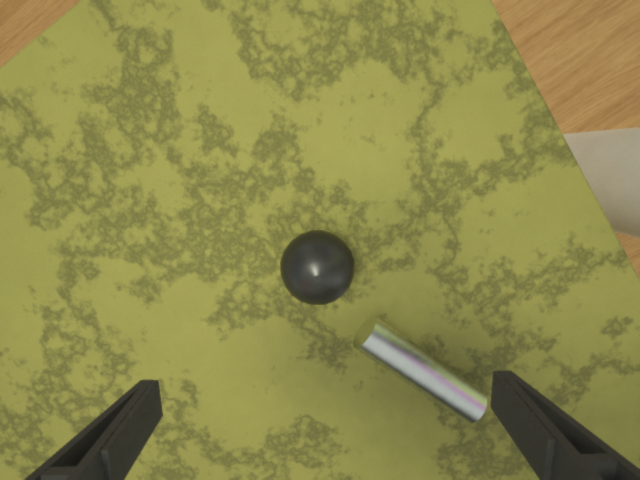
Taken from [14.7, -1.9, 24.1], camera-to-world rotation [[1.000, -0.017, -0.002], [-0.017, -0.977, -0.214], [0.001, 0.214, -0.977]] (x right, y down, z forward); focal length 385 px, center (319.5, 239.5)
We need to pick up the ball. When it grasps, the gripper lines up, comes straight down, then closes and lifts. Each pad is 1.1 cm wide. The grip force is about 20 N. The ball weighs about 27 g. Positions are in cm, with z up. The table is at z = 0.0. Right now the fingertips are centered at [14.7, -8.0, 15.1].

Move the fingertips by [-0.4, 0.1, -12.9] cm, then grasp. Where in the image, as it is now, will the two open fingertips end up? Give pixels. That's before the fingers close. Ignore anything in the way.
[243, 262] and [389, 258]

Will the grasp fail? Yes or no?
No
